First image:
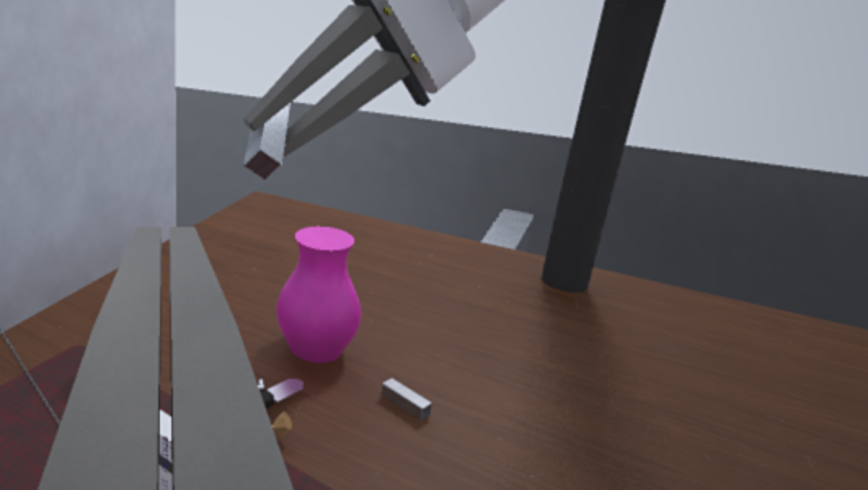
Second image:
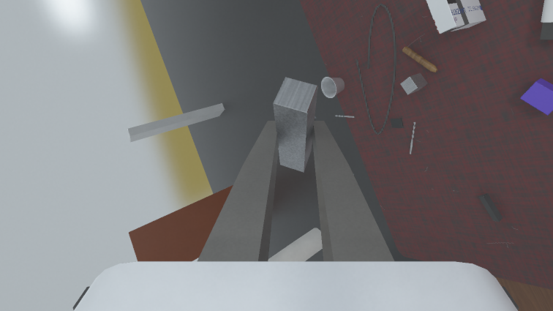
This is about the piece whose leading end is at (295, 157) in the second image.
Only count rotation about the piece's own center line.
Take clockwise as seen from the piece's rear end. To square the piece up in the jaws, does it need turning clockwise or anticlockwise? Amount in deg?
19 deg anticlockwise
